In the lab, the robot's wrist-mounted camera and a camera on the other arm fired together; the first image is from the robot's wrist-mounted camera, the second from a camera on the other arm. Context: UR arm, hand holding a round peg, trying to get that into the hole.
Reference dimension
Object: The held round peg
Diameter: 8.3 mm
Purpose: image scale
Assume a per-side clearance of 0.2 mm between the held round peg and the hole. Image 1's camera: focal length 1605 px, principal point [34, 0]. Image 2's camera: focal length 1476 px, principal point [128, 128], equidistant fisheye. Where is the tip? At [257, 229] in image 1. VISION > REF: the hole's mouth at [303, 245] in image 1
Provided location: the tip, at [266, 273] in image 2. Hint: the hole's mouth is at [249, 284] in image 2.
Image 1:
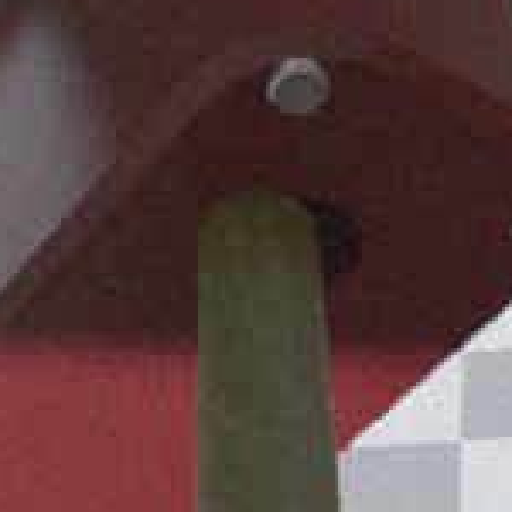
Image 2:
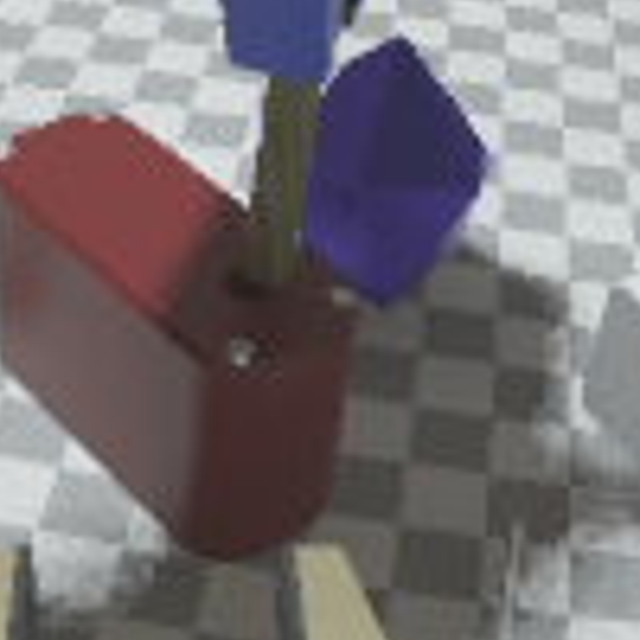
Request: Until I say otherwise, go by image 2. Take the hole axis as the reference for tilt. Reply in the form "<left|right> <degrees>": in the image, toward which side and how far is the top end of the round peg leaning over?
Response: right 2
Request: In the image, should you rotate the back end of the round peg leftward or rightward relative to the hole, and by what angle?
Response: Leftward, 2°
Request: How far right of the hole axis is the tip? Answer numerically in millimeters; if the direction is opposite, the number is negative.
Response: +2.5
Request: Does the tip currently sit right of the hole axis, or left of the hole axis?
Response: Right
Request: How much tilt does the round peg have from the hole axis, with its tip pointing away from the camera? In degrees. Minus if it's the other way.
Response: -3
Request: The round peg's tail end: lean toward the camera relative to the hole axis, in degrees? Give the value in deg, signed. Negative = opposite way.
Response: -3
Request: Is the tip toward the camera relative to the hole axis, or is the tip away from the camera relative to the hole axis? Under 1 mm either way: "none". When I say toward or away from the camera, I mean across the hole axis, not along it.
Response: Away
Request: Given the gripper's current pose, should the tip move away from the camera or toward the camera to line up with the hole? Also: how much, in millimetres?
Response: Toward, 2.9 mm
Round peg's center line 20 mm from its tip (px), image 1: [265, 449]
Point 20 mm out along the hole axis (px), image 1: [336, 473]
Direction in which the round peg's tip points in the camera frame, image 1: [0.09, -0.54, 0.84]
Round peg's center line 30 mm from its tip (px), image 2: [289, 111]
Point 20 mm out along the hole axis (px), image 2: [258, 182]
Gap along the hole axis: 0.4 mm
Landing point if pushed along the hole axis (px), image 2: [266, 274]
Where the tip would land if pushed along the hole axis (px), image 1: [256, 226]
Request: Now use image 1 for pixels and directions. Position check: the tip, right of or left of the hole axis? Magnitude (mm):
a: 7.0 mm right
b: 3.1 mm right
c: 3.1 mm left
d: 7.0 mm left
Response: c
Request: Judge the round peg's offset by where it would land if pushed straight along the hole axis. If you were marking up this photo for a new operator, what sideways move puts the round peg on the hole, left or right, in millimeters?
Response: Right, 3.1 mm
